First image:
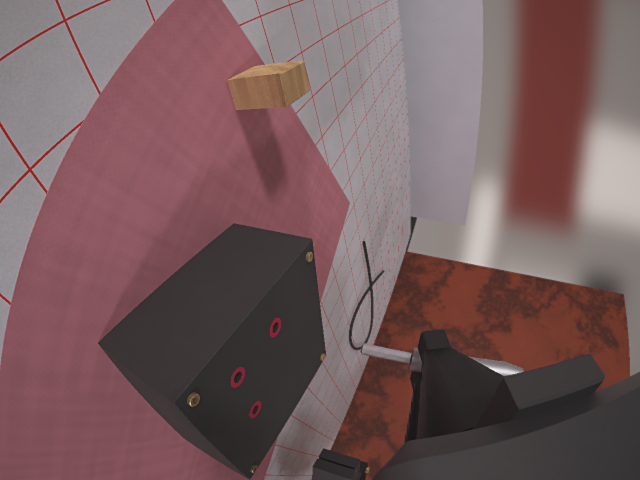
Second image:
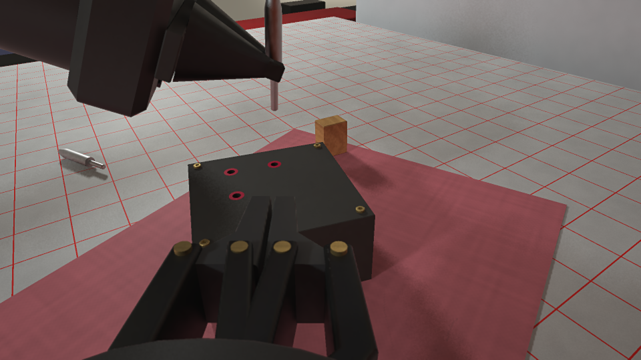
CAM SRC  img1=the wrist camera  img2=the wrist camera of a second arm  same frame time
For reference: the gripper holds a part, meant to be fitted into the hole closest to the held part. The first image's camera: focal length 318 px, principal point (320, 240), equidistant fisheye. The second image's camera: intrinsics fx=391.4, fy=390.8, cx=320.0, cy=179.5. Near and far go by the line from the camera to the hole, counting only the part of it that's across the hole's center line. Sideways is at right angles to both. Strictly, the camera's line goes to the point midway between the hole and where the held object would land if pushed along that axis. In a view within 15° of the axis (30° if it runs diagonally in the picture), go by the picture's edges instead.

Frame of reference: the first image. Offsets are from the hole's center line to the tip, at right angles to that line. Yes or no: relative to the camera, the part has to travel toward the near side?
Yes
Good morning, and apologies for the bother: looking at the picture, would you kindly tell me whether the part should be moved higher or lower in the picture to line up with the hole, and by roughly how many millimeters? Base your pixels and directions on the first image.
Lower, by 2 mm
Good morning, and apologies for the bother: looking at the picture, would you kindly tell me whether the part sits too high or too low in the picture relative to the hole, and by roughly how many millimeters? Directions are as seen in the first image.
Too high, by 2 mm
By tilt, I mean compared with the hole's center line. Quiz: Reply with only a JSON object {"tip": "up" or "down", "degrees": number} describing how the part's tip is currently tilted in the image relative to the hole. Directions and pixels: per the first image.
{"tip": "down", "degrees": 3}
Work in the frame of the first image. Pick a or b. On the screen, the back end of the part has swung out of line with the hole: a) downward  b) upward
b
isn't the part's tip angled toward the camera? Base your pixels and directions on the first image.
yes
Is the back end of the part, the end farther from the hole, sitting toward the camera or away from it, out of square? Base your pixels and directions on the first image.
Away from it
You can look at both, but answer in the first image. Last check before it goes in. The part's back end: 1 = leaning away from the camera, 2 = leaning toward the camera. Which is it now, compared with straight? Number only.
1
